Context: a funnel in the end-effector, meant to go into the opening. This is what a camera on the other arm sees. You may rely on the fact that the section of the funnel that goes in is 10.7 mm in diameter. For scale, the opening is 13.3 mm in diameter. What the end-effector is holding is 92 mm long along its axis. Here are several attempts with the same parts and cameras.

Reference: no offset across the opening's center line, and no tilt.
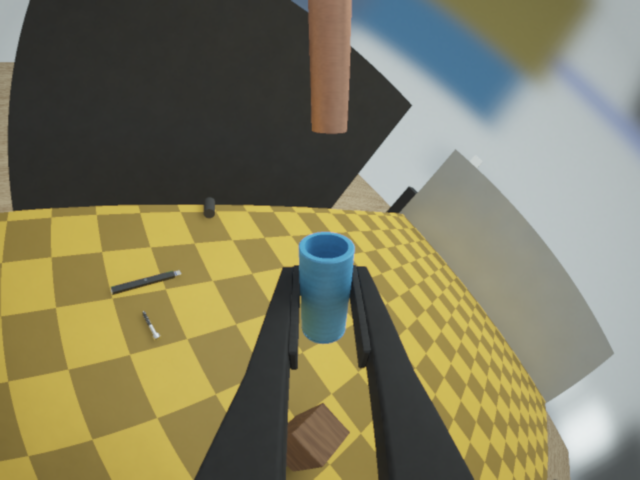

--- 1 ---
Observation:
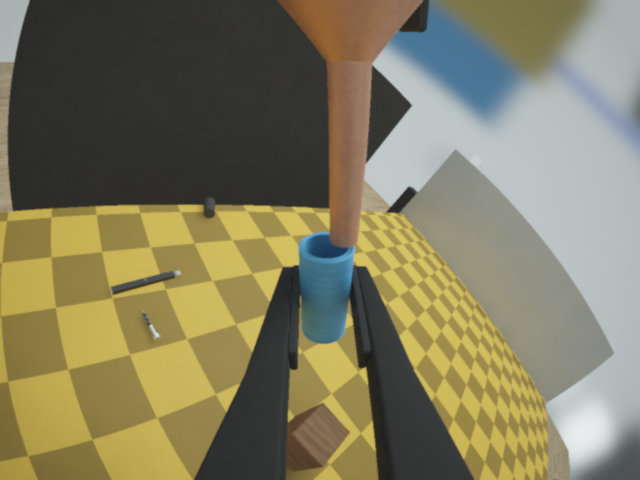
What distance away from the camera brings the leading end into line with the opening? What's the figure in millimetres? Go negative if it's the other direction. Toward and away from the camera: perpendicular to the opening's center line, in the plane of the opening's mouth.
-1
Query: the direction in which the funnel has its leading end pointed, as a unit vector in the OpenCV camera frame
[0.02, 0.83, 0.56]

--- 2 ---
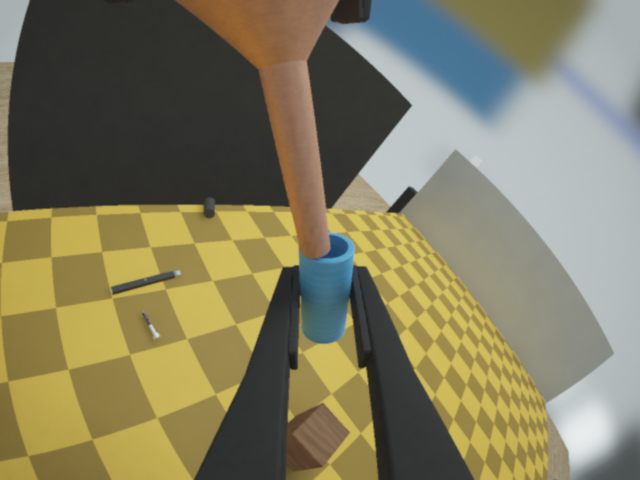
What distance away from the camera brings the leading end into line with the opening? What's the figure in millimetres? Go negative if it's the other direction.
+4
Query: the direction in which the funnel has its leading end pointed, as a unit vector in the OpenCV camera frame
[0.15, 0.81, 0.57]
